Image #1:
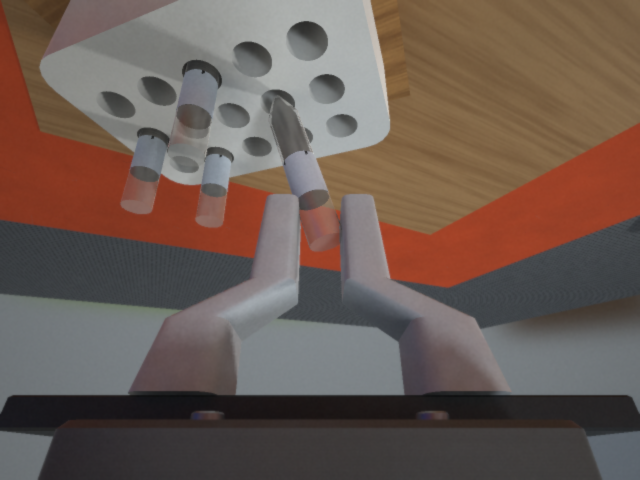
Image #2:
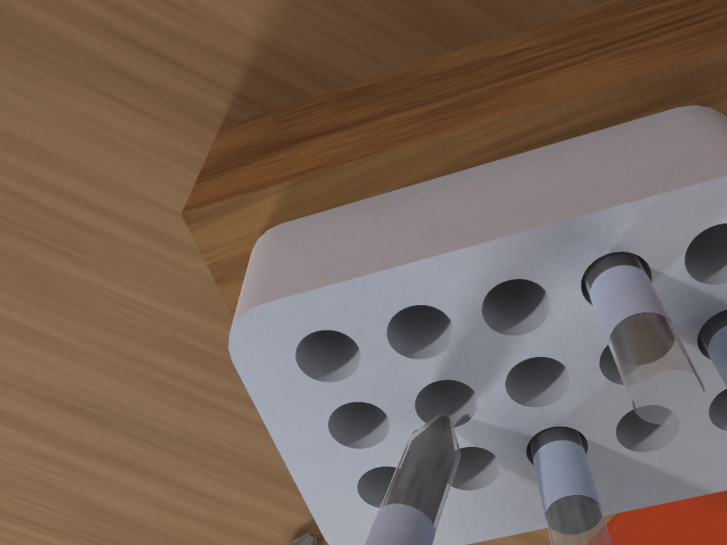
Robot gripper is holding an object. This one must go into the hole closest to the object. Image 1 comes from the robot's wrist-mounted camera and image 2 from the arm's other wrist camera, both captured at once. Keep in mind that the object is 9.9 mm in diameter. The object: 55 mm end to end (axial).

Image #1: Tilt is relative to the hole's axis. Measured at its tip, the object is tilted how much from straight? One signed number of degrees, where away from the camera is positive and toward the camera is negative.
+4°
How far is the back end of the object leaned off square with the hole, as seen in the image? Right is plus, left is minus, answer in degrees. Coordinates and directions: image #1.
17°
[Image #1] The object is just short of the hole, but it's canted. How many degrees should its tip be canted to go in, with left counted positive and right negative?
-17°
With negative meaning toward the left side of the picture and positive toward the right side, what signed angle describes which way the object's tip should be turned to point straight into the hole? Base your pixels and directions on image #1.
+17°
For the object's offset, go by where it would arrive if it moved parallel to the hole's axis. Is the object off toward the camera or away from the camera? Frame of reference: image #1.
toward the camera
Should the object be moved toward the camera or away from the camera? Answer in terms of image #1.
away from the camera
